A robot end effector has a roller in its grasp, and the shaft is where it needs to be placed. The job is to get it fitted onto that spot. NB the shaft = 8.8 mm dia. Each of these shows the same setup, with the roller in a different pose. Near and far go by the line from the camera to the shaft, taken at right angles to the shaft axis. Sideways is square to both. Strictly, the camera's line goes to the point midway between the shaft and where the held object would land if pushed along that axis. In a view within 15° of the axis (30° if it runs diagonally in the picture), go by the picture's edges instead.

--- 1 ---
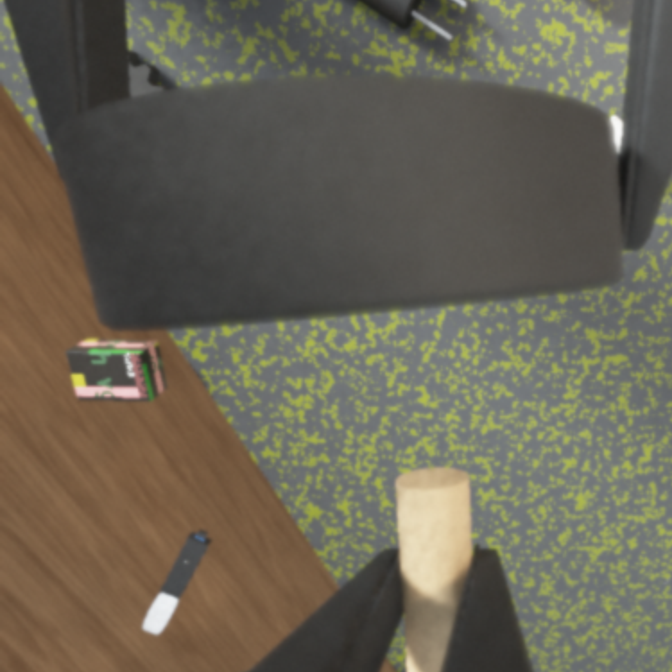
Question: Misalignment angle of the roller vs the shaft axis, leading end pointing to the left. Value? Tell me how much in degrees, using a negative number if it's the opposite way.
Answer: -5
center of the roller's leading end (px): (388, 302)
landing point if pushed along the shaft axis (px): (399, 486)

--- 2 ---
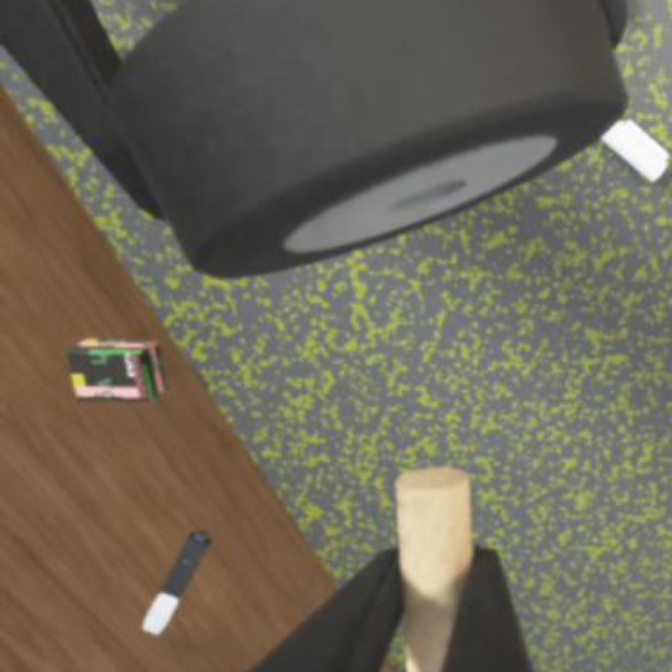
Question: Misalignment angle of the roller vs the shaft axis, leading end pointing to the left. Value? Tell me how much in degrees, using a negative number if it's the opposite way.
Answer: -22
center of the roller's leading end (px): (424, 198)
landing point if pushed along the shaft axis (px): (436, 467)

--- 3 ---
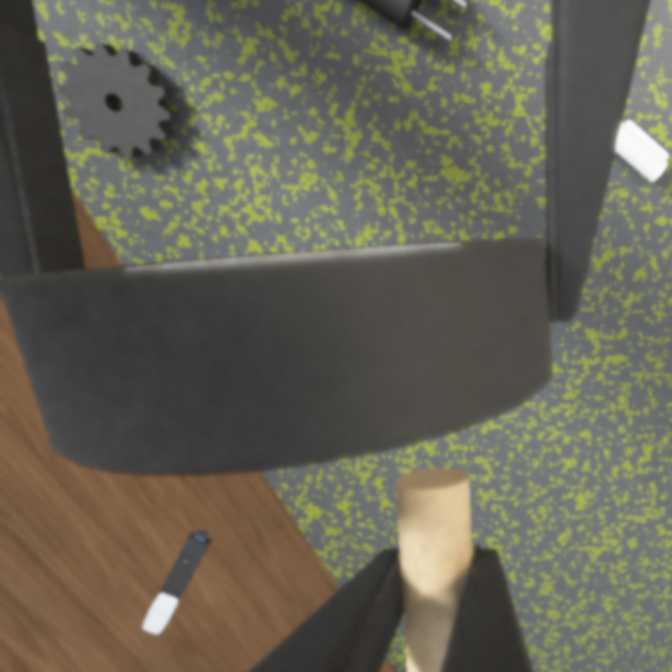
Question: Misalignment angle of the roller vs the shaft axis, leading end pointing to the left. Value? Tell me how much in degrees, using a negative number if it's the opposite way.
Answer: -5
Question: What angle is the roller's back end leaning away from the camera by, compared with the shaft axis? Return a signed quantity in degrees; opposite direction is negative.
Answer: -4
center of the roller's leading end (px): (331, 392)
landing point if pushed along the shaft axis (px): (339, 482)

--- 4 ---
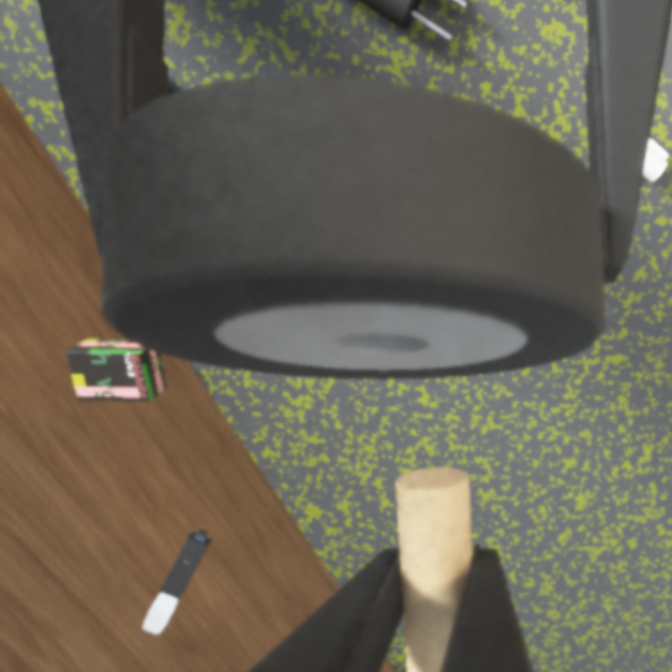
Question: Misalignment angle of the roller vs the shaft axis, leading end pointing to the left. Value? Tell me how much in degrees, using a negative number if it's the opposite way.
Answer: 2
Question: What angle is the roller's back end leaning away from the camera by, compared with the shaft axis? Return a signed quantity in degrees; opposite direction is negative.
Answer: 18
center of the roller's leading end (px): (381, 344)
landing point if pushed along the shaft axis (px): (389, 480)

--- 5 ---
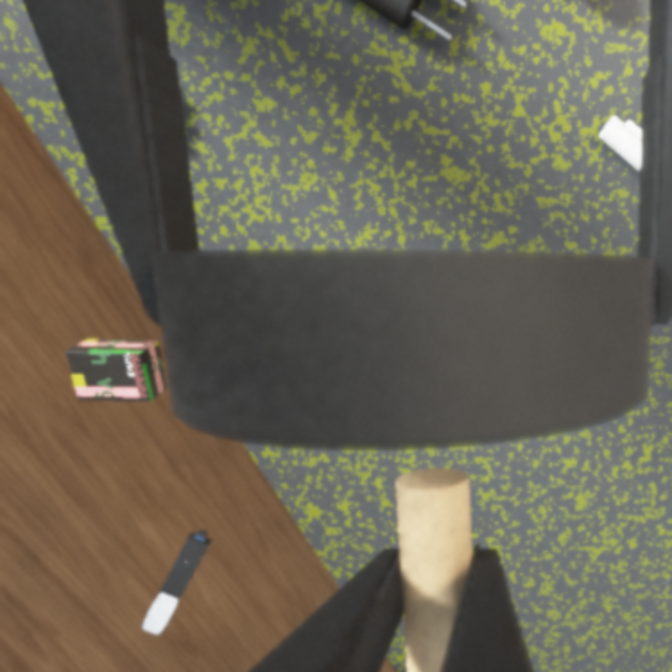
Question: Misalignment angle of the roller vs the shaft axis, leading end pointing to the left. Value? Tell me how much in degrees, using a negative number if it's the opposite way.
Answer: 0
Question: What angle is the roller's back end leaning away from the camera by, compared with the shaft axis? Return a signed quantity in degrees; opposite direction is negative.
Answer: 0
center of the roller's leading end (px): (428, 394)
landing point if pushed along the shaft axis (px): (432, 478)

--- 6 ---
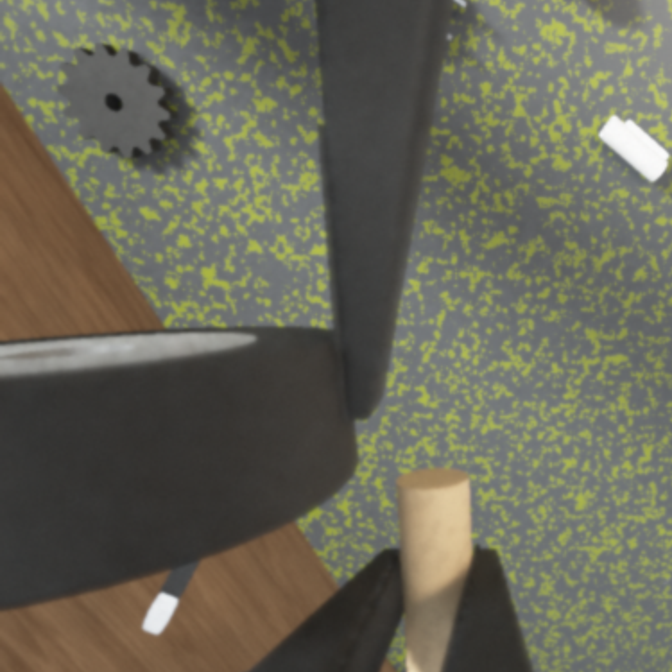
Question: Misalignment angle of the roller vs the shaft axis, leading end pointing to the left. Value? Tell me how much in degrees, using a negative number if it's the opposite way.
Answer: -2
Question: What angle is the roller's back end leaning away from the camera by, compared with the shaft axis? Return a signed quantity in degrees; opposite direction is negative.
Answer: 0
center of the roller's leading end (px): (102, 498)
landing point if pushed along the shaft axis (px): (103, 508)

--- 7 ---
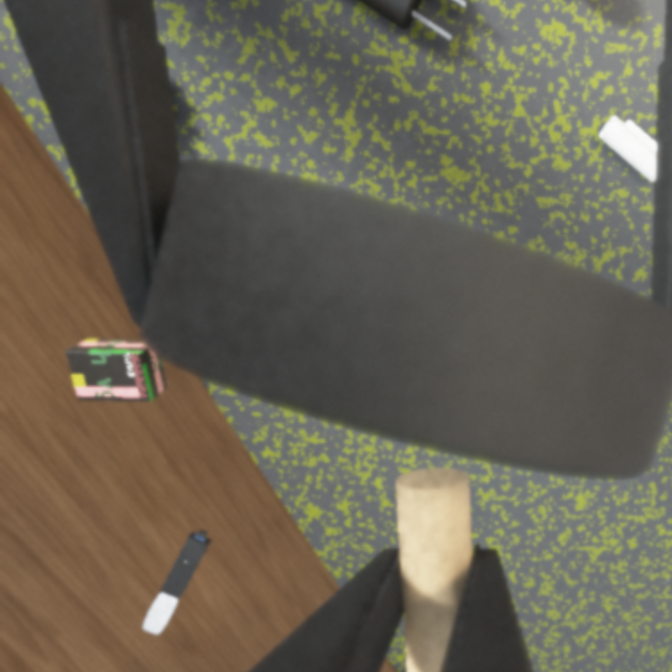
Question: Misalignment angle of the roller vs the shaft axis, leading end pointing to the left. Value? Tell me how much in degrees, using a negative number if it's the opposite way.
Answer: 18
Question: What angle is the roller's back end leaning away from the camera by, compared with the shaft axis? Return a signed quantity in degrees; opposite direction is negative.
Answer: 4
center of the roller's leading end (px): (420, 403)
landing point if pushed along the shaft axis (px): (424, 495)

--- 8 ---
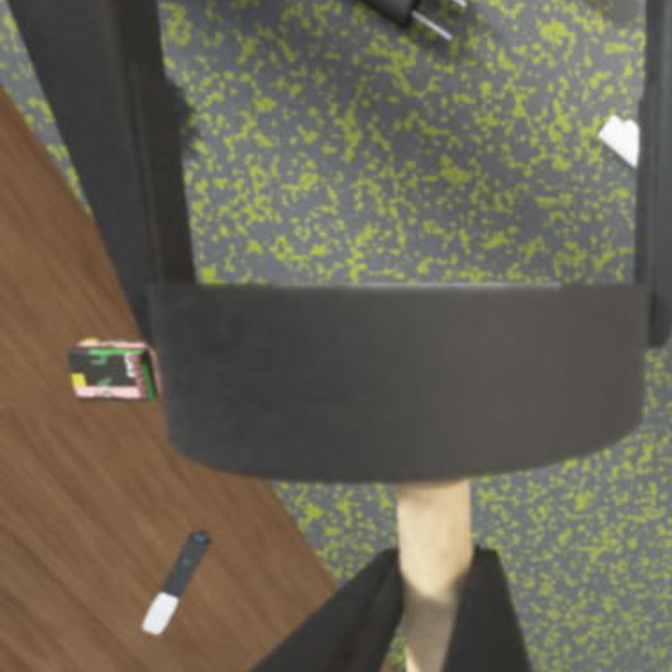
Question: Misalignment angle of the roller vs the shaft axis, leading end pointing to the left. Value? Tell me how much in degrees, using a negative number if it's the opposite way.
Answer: 0
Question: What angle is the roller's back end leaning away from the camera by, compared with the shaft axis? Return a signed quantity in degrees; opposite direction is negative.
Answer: 0
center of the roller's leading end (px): (424, 417)
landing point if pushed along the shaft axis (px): (427, 479)
